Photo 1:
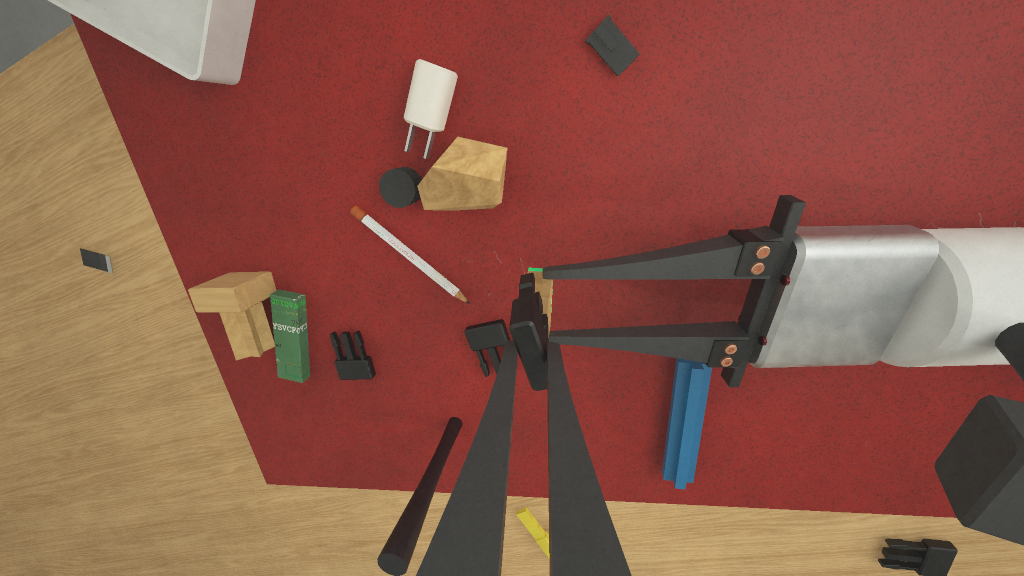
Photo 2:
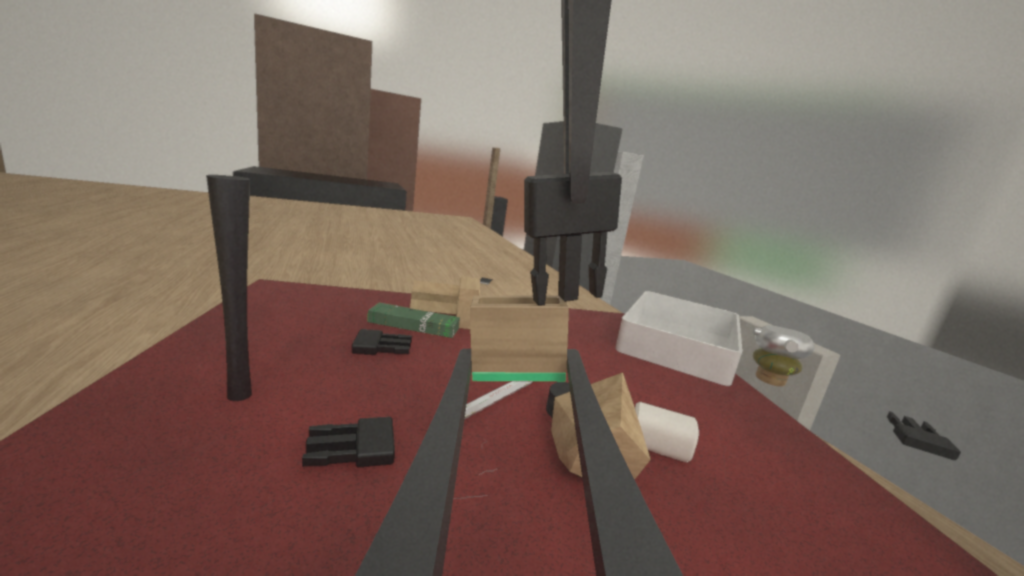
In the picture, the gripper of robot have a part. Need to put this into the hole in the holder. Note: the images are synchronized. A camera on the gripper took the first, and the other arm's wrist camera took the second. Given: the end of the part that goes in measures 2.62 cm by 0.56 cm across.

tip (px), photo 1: (534, 297)
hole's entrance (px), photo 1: (534, 328)
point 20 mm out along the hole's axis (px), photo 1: (528, 356)
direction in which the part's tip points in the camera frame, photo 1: [0.07, -0.50, 0.86]
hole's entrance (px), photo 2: (519, 300)
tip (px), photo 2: (567, 298)
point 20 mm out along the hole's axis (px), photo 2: (519, 243)
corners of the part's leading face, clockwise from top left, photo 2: (532, 299), (595, 291), (603, 297), (538, 306)
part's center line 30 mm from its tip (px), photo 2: (572, 211)
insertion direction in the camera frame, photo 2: [0.01, 0.96, 0.30]
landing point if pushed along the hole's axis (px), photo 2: (567, 300)
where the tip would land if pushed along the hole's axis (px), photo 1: (534, 296)
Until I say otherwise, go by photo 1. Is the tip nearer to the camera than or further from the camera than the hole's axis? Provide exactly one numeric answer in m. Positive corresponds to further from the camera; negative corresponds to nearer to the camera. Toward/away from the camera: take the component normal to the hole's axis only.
-0.0165
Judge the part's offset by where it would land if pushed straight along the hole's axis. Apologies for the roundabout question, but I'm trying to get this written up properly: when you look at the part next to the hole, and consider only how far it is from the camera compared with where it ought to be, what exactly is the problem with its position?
It's too close to the camera
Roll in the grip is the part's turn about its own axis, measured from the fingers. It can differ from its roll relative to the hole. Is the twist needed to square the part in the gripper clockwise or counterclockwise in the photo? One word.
clockwise
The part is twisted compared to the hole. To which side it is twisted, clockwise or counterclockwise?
Counterclockwise
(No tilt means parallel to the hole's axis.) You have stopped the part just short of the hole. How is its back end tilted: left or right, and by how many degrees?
Right, 5°
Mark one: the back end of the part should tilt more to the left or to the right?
left
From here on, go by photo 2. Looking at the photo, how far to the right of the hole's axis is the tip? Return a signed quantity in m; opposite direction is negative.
0.0167
